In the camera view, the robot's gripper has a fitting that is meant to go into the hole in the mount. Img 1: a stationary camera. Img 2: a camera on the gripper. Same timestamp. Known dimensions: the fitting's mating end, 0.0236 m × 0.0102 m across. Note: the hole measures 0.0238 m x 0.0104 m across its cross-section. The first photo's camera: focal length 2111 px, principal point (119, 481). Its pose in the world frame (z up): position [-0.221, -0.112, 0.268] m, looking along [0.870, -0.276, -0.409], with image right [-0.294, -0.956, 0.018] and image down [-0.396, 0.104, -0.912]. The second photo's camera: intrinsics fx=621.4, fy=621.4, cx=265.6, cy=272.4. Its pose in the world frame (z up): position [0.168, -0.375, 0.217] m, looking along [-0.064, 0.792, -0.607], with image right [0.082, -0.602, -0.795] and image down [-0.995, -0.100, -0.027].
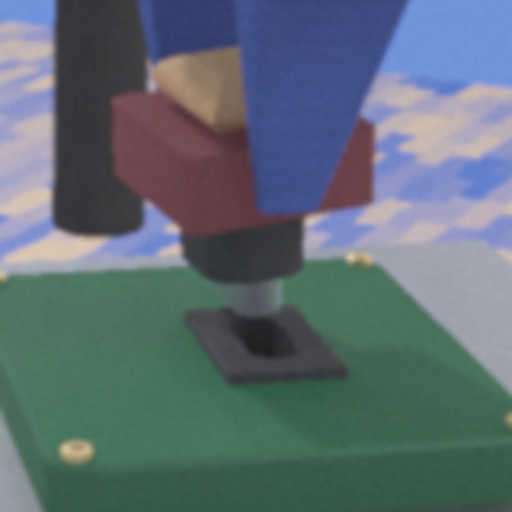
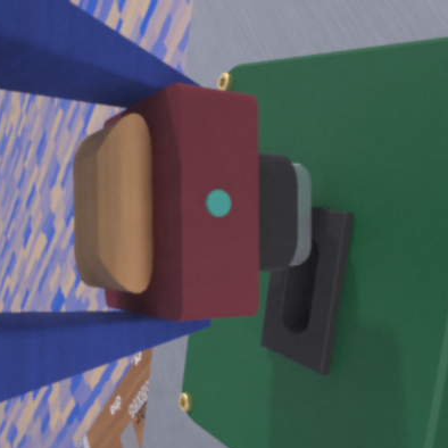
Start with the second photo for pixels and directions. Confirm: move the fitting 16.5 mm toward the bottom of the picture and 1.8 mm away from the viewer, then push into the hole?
Not yet. Swing the fitting's rear end 3 degrees toward the top of the picture and 4 degrees toward the viewer, pivoting on its tip. Roll it 10 degrees clockwise, as seen from its rear end. Then make that move, and guide it straight in.
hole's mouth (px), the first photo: (263, 336)
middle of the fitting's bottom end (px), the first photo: (242, 295)
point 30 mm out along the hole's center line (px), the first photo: (270, 193)
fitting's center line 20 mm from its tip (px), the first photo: (241, 205)
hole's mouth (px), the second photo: (298, 284)
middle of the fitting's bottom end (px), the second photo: (298, 214)
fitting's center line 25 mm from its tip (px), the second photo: (203, 211)
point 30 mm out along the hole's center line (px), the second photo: (191, 282)
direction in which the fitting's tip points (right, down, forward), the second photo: [0.84, -0.02, 0.55]
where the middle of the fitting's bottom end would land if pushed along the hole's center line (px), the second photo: (308, 216)
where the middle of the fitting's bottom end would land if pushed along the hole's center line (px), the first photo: (241, 309)
